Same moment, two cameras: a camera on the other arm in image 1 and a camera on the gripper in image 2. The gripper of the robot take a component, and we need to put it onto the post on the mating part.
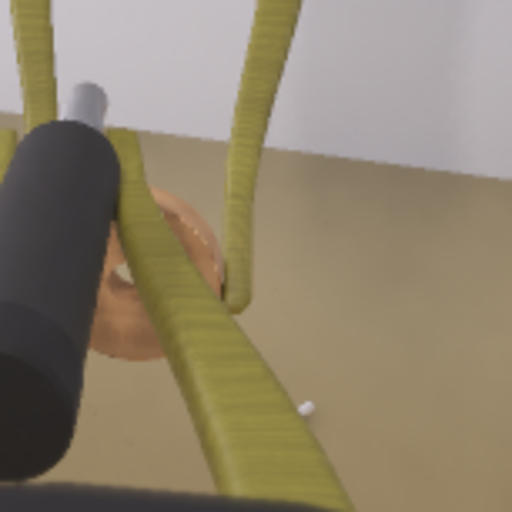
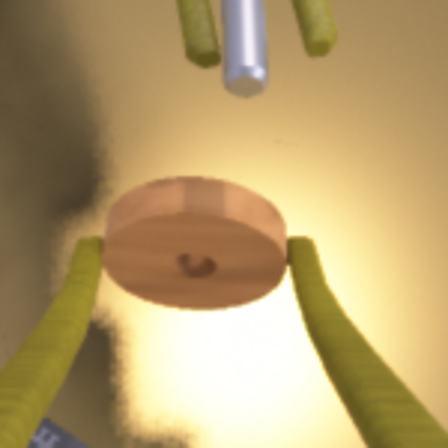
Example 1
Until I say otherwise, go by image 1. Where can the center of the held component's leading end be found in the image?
[129, 283]

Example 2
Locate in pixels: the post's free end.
[88, 99]

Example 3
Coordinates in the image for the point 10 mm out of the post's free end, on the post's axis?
[94, 78]

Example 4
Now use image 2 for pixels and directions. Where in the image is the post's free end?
[246, 86]

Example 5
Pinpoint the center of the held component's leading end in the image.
[196, 229]

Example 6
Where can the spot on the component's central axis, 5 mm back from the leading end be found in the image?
[194, 256]

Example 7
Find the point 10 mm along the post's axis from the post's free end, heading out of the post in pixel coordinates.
[248, 143]

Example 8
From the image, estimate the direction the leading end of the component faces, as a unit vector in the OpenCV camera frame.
[0.08, -0.80, 0.60]

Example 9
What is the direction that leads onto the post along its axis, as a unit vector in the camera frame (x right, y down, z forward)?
[0.03, -0.78, 0.62]

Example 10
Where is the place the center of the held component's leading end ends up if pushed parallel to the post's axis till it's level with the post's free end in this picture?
[196, 223]

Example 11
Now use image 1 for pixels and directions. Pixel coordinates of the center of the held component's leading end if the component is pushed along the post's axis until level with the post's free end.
[129, 286]

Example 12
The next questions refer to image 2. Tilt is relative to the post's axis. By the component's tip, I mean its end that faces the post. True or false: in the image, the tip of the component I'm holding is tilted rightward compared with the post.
True

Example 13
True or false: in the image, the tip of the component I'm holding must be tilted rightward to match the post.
False

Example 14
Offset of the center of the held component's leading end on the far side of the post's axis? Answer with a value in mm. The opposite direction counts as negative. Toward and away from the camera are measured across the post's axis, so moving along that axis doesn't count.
31.3

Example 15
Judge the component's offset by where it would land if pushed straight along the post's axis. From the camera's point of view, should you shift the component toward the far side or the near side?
The near side

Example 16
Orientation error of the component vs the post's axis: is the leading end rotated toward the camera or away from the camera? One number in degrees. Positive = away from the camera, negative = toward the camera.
-1

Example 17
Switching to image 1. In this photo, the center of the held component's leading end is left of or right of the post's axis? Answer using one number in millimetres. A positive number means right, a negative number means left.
12.1

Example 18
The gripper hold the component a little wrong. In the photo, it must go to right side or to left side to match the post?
Left side
